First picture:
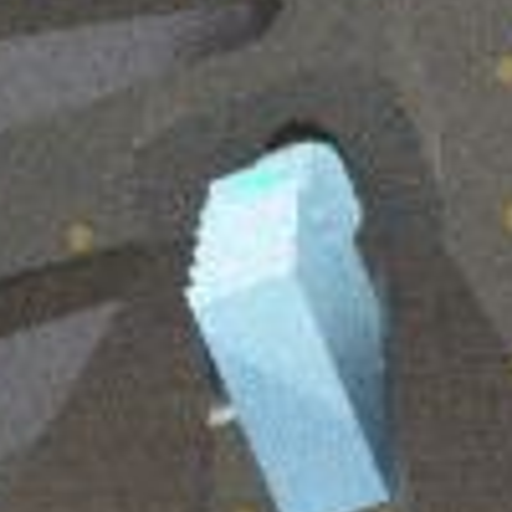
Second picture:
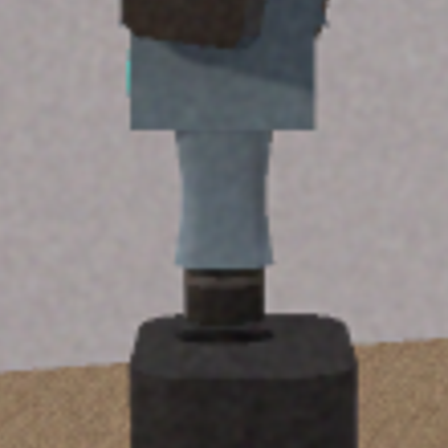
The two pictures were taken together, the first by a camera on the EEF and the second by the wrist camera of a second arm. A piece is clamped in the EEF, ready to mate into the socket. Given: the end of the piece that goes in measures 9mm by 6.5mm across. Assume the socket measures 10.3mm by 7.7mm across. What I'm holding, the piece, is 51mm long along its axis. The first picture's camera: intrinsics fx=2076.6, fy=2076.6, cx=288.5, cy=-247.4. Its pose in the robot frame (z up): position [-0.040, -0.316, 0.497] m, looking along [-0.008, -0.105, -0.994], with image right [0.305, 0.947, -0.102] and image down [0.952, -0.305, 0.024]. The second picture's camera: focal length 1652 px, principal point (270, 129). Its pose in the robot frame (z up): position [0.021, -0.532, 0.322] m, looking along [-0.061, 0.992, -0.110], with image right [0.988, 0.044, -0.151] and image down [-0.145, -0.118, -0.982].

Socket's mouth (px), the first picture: (307, 169)
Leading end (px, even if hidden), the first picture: (307, 174)
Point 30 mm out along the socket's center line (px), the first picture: (298, 286)
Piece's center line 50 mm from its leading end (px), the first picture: (292, 397)
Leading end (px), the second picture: (224, 320)
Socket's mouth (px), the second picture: (224, 335)
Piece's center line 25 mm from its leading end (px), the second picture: (223, 98)
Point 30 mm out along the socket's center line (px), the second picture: (223, 69)
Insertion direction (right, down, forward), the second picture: [0.00, 1.00, 0.10]
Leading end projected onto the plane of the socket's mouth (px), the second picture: (224, 335)
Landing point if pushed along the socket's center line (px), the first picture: (307, 168)
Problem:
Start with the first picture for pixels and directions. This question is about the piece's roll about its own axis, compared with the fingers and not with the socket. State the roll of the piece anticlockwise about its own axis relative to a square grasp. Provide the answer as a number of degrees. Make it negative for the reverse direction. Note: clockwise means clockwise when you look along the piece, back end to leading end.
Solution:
21
